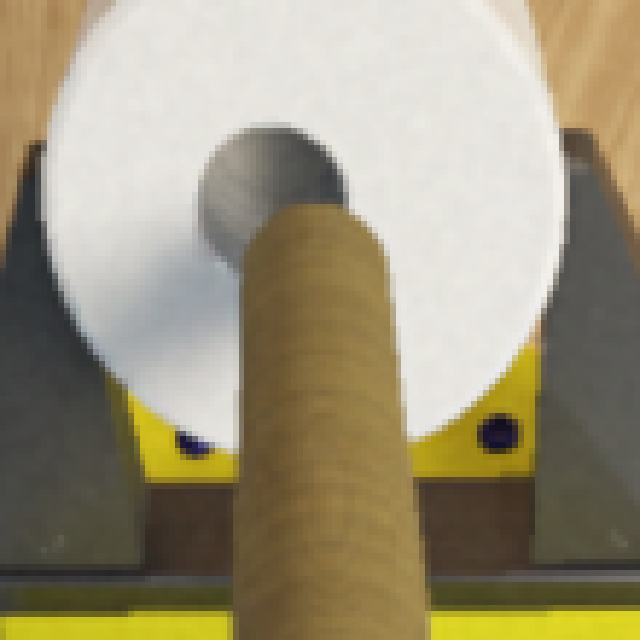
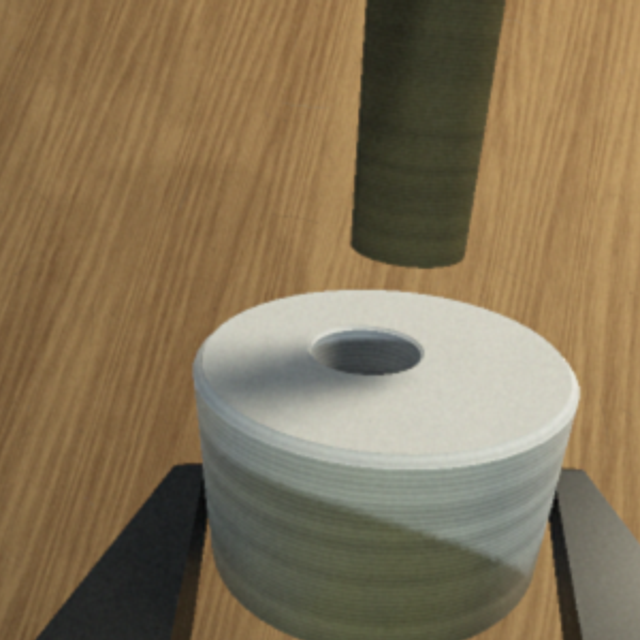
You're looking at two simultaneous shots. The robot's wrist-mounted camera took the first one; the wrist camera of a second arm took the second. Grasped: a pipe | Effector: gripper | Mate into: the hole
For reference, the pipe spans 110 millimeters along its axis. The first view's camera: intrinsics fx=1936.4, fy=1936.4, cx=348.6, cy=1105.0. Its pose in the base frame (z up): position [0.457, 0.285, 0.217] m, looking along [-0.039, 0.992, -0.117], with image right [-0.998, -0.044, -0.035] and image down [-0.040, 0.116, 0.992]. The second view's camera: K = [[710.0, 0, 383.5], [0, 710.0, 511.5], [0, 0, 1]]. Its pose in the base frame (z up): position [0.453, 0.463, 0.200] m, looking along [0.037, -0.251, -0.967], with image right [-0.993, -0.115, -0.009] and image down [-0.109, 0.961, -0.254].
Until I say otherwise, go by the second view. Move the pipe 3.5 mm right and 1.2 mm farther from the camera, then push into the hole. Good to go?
No. That move goes the wrong way. Move the pipe 3.5 mm left and 1.2 mm farther from the camera. Then slide it straight in.
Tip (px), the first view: (315,280)
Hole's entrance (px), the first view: (272,206)
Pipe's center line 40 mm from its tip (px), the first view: (327,553)
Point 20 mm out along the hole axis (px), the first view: (264,314)
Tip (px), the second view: (407,248)
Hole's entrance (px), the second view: (366,348)
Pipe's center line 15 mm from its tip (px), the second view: (427,69)
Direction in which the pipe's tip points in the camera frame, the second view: [-0.09, 0.79, 0.60]
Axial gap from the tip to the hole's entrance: 11.3 mm
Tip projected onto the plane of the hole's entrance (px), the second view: (398,355)
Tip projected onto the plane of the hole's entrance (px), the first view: (317,221)
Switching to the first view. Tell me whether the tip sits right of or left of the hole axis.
Right
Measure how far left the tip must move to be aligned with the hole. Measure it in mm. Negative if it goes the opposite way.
3.6
